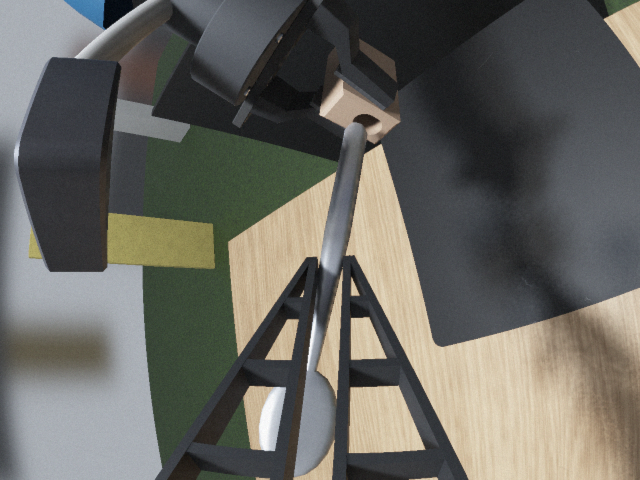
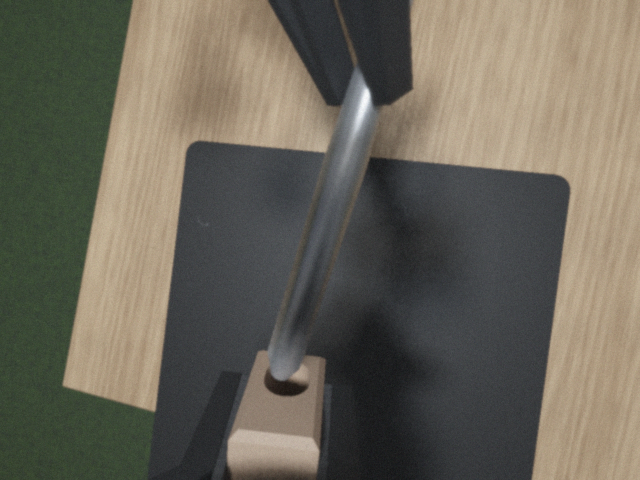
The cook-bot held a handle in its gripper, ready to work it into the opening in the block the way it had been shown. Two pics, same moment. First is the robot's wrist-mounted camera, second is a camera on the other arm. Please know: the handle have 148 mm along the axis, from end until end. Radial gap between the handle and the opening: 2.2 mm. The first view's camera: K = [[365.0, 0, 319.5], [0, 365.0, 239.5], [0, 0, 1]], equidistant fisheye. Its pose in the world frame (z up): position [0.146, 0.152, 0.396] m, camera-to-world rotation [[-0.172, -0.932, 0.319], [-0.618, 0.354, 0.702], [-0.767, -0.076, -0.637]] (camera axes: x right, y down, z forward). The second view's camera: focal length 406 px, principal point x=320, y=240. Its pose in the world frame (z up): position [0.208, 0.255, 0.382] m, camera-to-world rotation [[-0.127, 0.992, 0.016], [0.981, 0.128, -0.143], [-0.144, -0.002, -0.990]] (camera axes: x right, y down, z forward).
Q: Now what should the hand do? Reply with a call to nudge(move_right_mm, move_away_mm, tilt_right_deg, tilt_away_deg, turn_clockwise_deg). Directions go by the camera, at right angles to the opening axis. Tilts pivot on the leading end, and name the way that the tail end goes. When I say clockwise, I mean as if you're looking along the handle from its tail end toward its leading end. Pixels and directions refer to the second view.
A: nudge(2.1, 6.6, -11, 1, 20)
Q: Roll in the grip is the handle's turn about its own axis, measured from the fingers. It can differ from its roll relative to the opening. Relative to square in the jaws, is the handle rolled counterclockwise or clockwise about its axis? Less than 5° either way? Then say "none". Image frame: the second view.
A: clockwise
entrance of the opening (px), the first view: x=367, y=124
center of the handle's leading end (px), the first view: x=357, y=126
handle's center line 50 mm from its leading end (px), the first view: x=338, y=224
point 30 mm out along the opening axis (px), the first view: x=366, y=171
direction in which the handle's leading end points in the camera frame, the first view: [0.19, -0.92, 0.34]
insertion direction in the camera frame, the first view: [0.09, -0.87, 0.49]
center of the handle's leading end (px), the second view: x=279, y=371
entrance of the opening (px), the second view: x=287, y=377
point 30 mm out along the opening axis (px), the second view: x=296, y=274
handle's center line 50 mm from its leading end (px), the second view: x=340, y=177
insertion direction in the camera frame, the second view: [-0.10, 0.94, 0.33]
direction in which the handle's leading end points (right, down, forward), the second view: [-0.28, 0.90, 0.33]
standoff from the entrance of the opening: 6.8 mm
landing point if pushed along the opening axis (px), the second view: x=278, y=394
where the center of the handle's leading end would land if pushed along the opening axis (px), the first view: x=357, y=116
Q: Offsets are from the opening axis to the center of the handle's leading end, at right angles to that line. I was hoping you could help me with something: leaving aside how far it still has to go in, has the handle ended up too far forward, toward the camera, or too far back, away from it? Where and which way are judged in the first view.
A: forward
